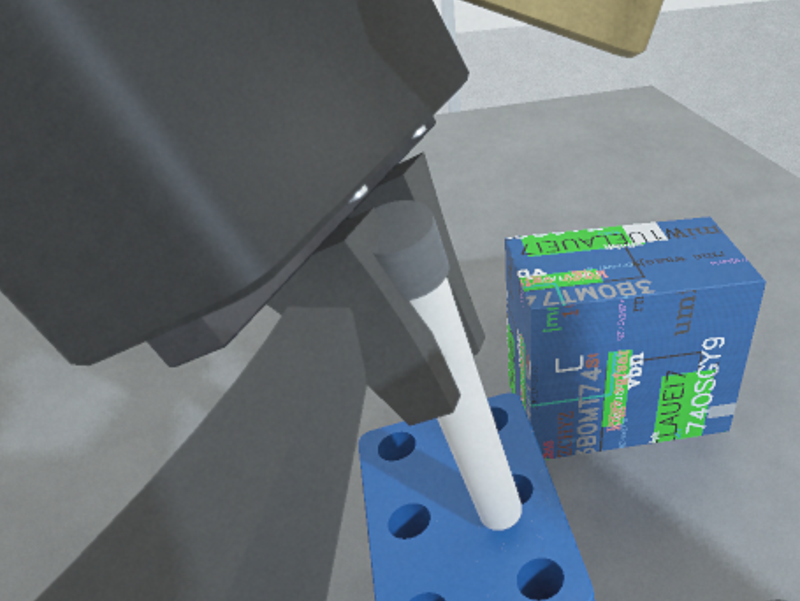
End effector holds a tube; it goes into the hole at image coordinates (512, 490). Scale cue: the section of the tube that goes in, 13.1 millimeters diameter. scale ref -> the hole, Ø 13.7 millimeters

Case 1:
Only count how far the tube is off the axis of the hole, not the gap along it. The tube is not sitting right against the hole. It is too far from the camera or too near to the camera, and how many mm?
Too near to the camera, by 11 mm.
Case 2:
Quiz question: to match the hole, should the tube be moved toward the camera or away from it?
Away from it
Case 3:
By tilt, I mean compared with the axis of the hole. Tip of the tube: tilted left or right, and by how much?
Right by 3°
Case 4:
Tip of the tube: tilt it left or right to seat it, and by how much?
Left by 3°
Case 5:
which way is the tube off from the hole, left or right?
left
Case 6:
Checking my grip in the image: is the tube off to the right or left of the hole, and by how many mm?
Left, 5 mm
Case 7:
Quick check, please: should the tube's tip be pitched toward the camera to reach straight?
Yes
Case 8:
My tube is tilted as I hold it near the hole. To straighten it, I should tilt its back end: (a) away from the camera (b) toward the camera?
a
